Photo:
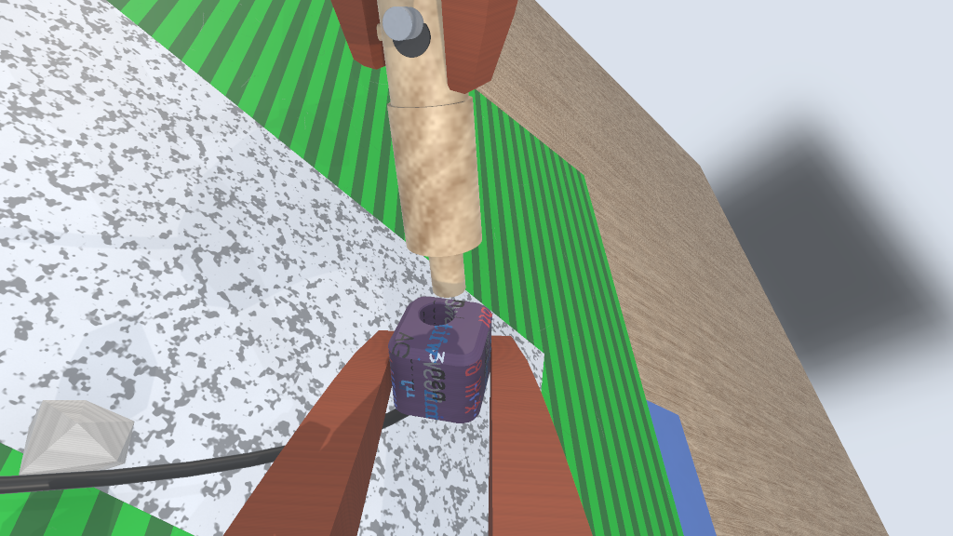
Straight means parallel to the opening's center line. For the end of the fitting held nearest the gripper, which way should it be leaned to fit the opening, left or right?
right
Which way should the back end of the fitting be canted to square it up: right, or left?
It should be canted right.
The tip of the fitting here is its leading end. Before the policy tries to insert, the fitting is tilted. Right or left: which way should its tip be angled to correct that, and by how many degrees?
Left, 4 degrees
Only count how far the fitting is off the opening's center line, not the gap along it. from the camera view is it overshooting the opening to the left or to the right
to the right
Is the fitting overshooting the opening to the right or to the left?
right
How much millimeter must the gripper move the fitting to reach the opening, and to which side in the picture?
3.9 mm to the left
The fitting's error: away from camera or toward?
Toward the camera.
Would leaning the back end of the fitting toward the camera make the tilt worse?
No
